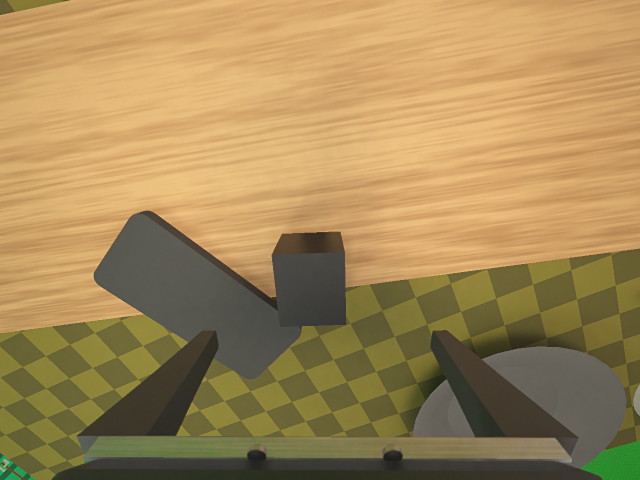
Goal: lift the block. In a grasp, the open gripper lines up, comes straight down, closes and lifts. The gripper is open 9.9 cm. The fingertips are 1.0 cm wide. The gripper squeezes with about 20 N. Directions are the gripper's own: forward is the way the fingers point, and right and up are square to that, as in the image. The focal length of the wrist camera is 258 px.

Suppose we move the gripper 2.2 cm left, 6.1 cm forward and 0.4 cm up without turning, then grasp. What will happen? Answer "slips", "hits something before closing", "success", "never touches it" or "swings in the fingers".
success

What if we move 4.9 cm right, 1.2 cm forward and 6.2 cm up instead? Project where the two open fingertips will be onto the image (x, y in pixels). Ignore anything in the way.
(322, 199) and (555, 197)

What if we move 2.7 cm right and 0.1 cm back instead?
(275, 339) and (492, 339)
